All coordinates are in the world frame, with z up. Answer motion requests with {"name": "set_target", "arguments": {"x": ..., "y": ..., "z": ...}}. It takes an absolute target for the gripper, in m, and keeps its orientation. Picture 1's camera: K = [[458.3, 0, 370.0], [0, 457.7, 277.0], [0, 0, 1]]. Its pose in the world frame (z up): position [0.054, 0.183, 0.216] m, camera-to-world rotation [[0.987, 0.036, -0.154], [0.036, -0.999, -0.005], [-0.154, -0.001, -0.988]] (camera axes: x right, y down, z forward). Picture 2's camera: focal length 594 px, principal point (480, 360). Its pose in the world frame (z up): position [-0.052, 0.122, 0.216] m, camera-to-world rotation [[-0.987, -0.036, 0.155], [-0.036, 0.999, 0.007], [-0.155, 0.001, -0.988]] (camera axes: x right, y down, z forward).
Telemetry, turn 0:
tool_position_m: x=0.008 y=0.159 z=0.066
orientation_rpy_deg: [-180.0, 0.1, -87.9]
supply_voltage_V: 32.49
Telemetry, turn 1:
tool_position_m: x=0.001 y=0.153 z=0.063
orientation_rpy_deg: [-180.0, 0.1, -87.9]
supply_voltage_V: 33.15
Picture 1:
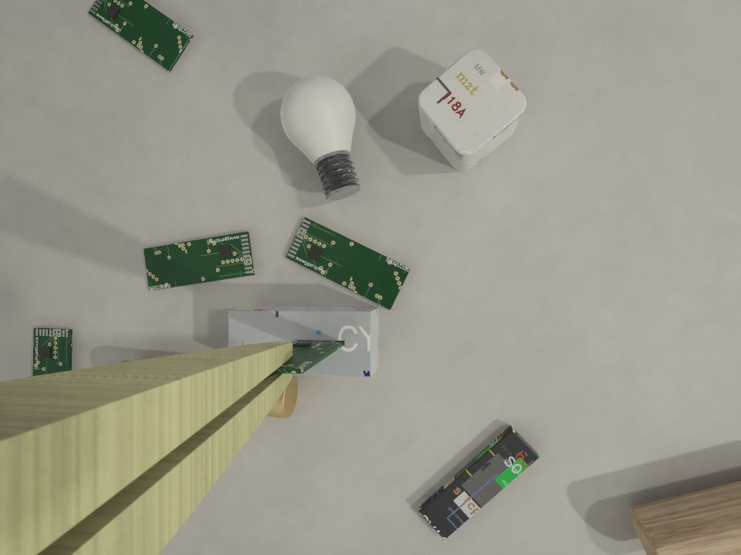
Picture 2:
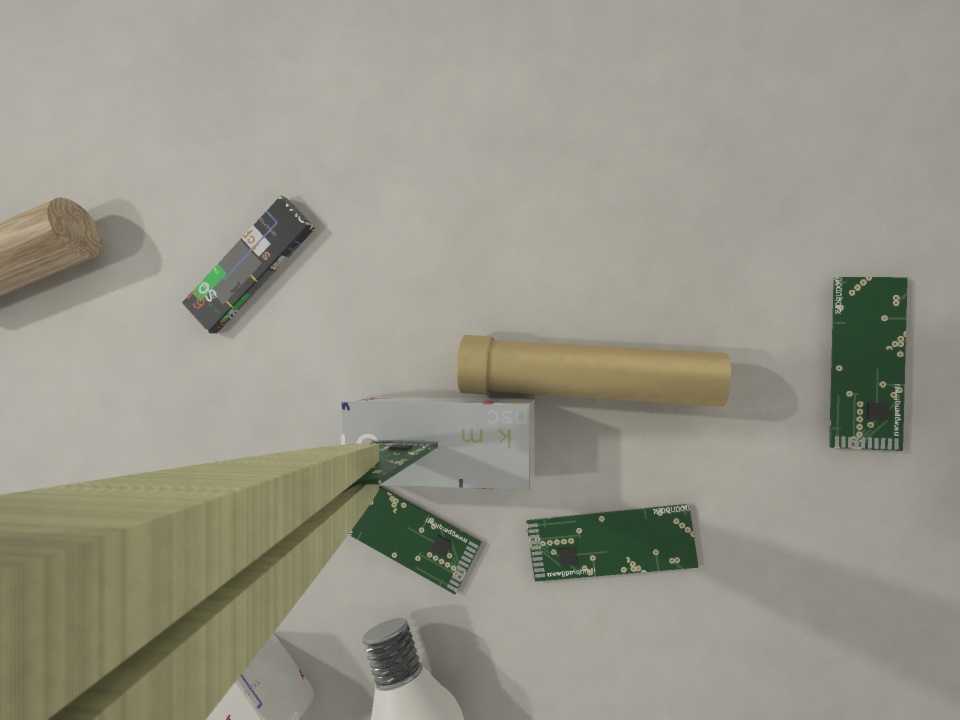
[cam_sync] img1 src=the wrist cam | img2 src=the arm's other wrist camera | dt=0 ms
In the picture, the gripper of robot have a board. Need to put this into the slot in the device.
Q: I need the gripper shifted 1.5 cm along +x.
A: {"name": "set_target", "arguments": {"x": 0.016, "y": 0.153, "z": 0.063}}
